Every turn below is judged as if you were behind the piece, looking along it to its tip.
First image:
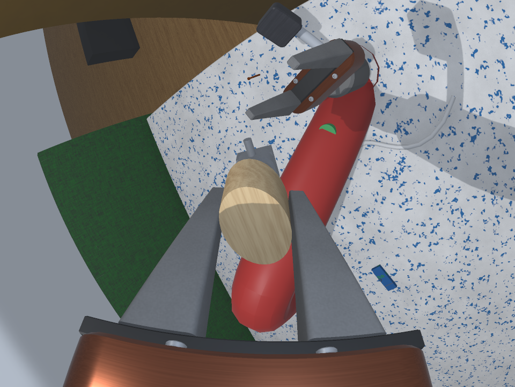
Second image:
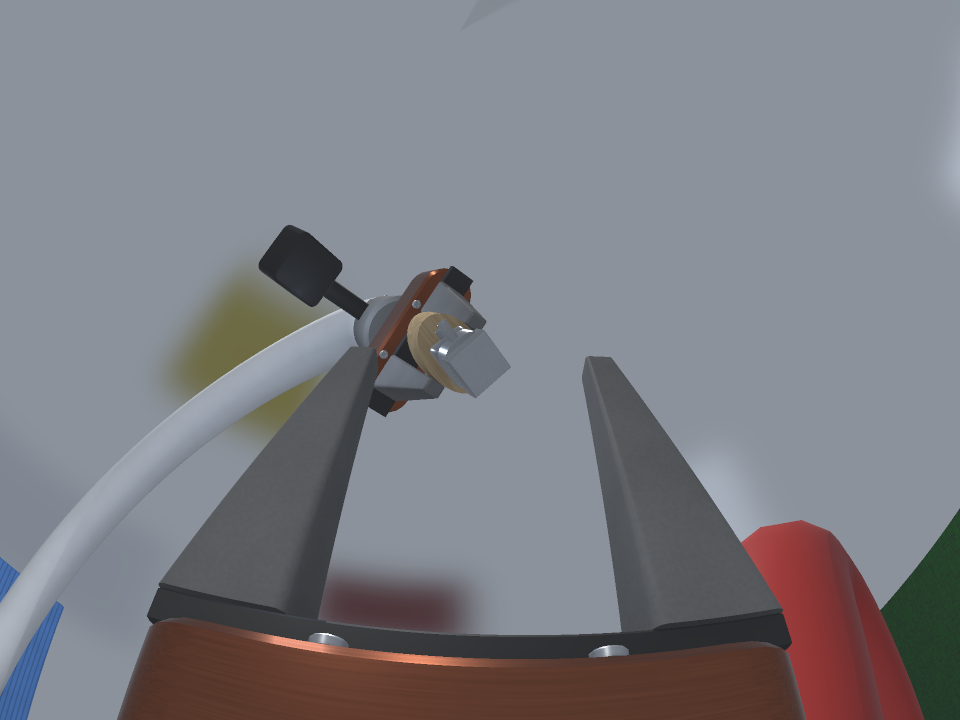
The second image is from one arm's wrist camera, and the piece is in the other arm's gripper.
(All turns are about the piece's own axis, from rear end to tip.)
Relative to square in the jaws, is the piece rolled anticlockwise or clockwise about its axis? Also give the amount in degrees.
18 degrees anticlockwise

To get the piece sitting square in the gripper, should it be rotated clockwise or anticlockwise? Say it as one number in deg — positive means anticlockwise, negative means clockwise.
-18
